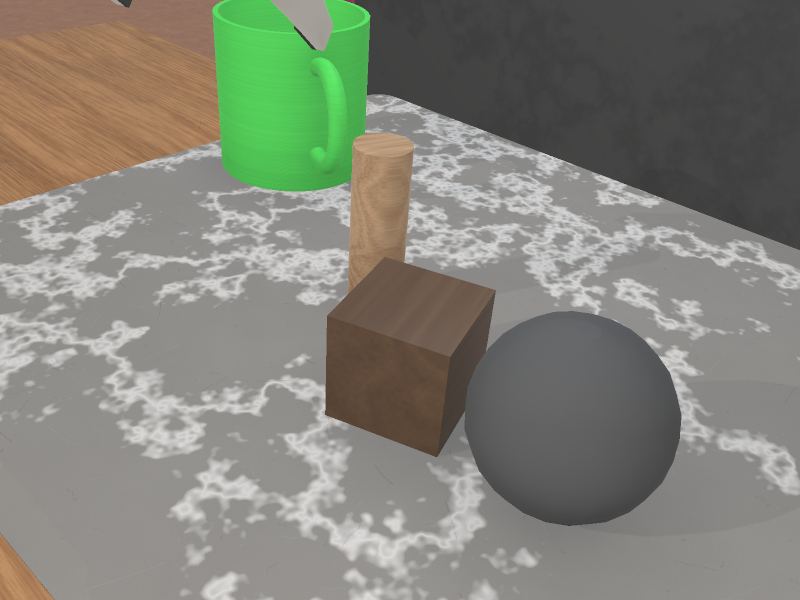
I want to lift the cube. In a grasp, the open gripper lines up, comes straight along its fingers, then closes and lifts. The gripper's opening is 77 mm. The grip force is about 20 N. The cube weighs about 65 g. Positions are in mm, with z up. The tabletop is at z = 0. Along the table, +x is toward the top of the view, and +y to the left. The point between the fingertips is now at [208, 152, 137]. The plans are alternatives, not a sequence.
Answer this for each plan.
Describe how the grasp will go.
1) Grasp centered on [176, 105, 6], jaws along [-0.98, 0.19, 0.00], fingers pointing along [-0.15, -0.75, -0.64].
It slips out as the fingers close.
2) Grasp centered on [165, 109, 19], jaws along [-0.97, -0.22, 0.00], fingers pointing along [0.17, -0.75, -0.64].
It slips out as the fingers close.
